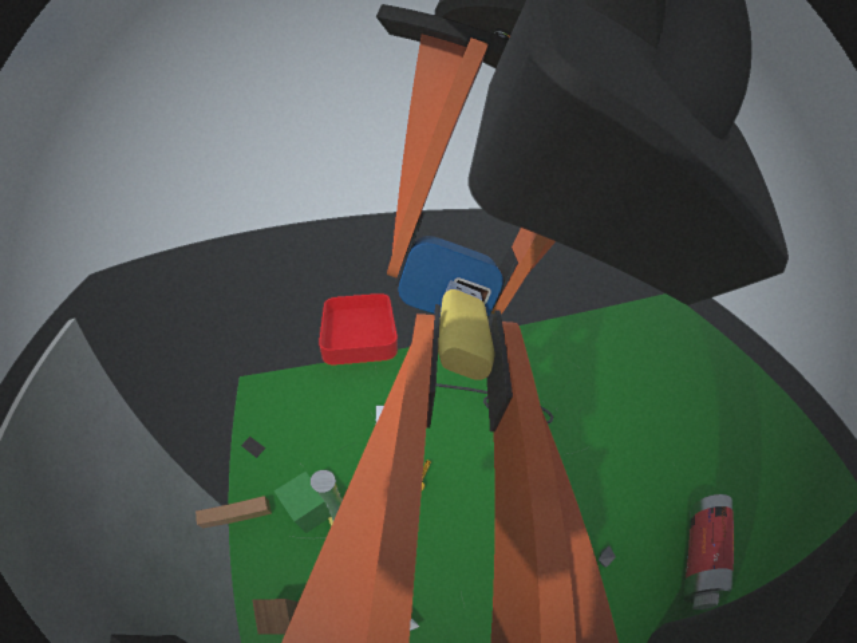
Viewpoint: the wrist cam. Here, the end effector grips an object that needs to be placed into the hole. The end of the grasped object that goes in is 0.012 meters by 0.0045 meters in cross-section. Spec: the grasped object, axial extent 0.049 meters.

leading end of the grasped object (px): (463, 291)
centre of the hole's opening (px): (470, 291)
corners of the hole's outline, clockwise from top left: (457, 279), (489, 290), (483, 302), (452, 292)
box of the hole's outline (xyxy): [452, 279, 489, 302]
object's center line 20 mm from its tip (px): (464, 313)
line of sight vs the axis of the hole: 20°
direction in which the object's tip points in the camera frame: [0.09, -0.41, 0.91]
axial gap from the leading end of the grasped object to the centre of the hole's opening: 2 mm
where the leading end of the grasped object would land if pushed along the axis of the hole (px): (462, 289)
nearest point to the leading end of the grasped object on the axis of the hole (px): (471, 293)
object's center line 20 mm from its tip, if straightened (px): (467, 314)
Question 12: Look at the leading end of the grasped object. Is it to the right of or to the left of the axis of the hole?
left
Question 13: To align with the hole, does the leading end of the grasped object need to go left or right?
right
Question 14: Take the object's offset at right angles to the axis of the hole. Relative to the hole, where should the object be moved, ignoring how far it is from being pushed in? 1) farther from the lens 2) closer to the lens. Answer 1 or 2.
1
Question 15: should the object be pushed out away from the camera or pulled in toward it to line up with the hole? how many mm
pushed out away from the camera, 1 mm
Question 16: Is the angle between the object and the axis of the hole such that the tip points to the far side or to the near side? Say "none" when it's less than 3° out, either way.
none
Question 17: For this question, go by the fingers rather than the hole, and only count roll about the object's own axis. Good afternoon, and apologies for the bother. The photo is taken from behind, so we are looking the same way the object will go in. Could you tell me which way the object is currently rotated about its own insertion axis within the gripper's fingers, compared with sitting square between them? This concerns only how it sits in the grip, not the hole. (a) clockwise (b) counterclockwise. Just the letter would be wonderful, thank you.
a
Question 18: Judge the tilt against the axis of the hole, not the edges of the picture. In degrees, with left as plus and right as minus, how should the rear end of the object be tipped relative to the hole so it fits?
-2°
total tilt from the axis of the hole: 3°
